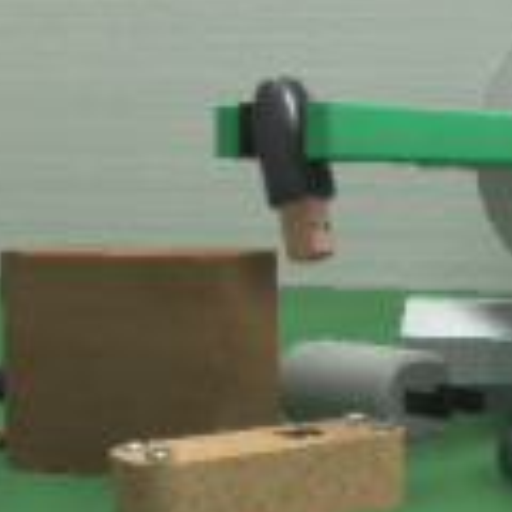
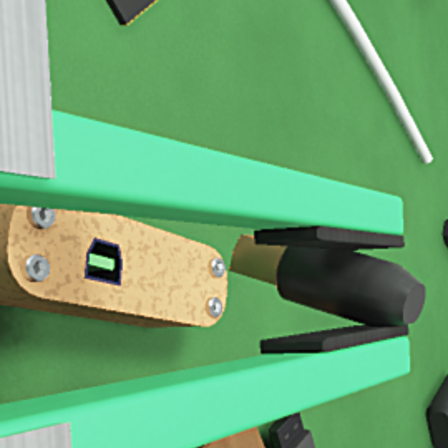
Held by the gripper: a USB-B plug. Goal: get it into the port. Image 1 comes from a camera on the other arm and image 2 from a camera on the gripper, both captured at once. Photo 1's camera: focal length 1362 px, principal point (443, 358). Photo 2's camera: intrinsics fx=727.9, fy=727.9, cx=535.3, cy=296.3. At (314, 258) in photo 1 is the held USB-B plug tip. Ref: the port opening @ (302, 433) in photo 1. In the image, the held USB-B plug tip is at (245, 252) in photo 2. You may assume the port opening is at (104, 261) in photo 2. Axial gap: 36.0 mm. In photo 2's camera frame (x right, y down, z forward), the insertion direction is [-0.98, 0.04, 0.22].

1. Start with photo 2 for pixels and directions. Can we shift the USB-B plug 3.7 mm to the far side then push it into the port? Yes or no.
No. Tilt the USB-B plug's rear end 18° toward the top of the picture and 3° to the far side, pivoting on its tip. Turn it 11° clockwise, as seen from its rear end. Then make that move, and guide it straight in.
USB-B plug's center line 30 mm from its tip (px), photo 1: (285, 117)
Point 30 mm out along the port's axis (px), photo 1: (301, 288)
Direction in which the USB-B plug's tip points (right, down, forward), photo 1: [0.21, 0.97, -0.09]
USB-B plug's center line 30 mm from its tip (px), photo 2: (380, 293)
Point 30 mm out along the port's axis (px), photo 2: (229, 254)
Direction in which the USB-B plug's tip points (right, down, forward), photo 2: [-0.94, -0.27, 0.22]
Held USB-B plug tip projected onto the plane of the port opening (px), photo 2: (90, 261)
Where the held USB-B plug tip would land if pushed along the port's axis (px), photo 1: (314, 431)
